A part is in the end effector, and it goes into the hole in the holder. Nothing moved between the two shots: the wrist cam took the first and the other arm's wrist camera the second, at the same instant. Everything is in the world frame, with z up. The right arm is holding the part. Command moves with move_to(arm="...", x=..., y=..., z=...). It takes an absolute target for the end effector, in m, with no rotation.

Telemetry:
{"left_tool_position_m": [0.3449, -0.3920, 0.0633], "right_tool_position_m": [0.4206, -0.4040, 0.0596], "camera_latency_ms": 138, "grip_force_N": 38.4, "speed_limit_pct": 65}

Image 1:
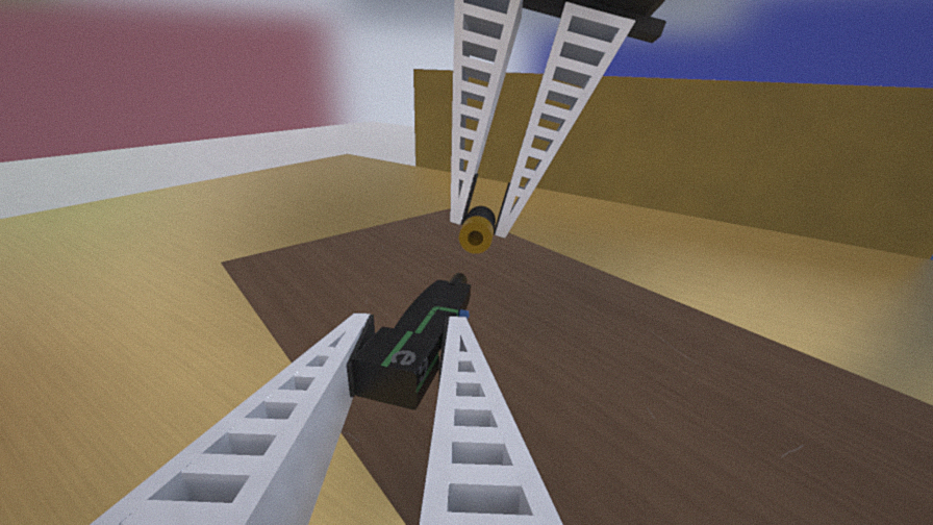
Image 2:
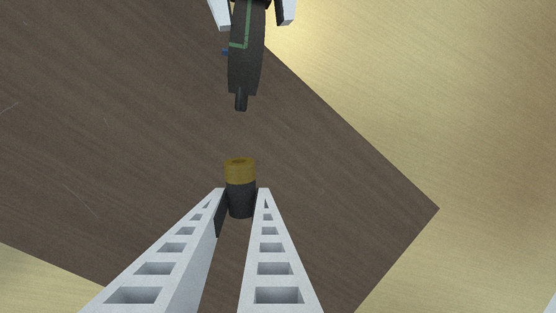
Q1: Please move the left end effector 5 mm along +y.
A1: move_to(arm="left", x=0.3449, y=-0.3870, z=0.0633)
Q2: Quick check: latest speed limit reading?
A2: 65%
